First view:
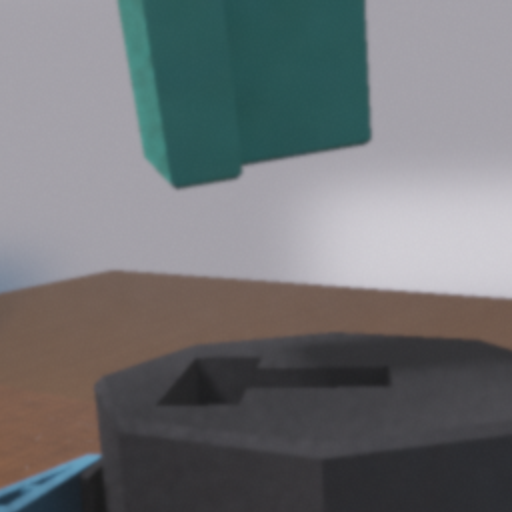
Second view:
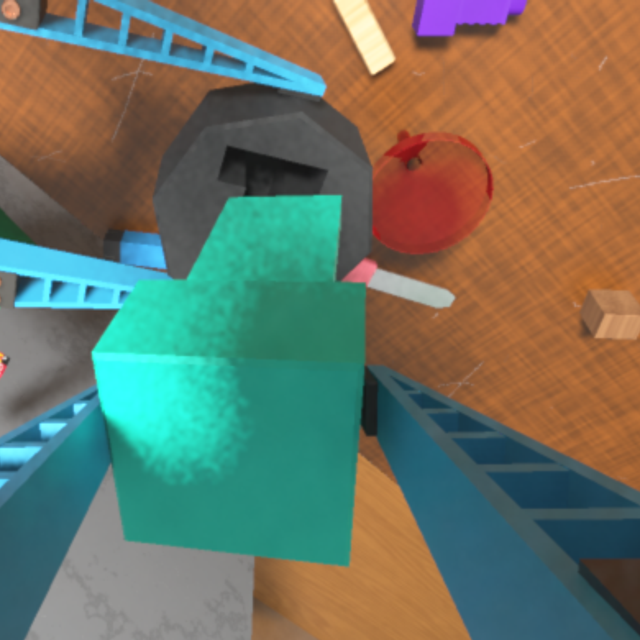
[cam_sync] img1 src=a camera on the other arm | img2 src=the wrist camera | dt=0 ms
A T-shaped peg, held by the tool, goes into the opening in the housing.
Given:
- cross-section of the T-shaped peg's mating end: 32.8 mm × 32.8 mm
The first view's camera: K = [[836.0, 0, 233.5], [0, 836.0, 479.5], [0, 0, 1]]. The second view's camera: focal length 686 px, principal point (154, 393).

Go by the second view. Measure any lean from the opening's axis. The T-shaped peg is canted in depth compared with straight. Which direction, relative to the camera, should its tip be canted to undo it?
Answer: Toward the camera
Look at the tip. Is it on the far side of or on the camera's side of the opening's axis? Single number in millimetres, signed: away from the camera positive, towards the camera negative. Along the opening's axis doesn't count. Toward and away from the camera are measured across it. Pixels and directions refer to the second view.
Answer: -1.0
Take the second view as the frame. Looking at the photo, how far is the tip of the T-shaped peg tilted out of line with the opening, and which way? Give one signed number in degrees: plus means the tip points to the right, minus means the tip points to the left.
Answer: 8°
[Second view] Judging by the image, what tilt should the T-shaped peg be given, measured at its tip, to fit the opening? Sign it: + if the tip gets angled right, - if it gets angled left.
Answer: -8°
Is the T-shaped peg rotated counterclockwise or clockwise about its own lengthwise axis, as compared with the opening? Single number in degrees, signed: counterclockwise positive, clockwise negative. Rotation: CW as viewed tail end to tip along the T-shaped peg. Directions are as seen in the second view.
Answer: 19
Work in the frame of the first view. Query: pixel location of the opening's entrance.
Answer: (282, 377)
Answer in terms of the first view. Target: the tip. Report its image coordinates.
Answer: (259, 157)
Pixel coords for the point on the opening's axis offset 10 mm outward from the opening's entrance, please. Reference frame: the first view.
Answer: (281, 316)
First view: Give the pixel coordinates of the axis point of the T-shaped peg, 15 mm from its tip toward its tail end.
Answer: (247, 51)
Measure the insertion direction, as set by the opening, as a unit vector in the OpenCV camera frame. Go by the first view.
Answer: [0.04, 0.94, 0.34]
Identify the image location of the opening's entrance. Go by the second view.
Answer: (261, 205)
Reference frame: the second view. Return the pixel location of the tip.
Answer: (284, 248)
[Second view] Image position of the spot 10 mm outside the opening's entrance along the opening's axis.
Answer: (262, 218)
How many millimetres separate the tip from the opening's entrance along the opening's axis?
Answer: 34.0 mm
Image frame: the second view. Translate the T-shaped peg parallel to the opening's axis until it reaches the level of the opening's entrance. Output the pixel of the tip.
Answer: (279, 200)
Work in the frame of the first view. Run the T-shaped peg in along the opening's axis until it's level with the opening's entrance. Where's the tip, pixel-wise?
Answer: (265, 370)
